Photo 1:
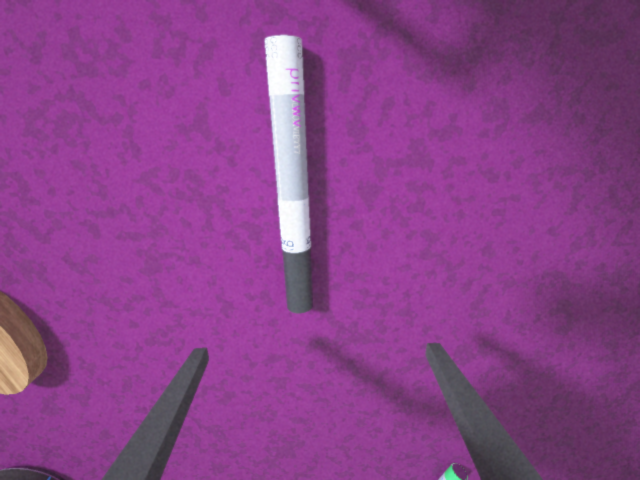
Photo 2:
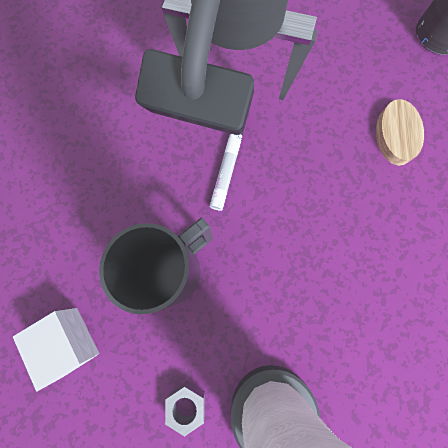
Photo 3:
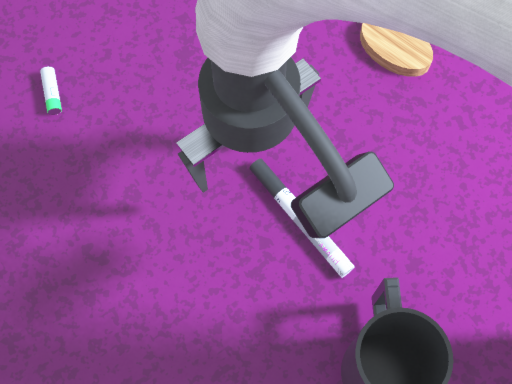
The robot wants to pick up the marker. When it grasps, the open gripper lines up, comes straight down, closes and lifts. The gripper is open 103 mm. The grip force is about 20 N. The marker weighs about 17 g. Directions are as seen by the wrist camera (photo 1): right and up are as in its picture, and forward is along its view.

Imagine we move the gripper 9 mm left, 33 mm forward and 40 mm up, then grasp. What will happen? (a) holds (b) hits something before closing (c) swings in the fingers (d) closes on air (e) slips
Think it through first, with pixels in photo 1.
Open fingertips: [212, 262] and [390, 259]
Their height above the table: 8 mm
Way in: clear.
The fingers overlap it by 8 mm from their tips.
Width at the pads: 15 mm
Once gripped, the pads press on it head-on.
Weight: about 17 g
Center of mass: [293, 195], 39 mm horizontally from the middle of where it's gripped
The pads can hold that.
Answer: a
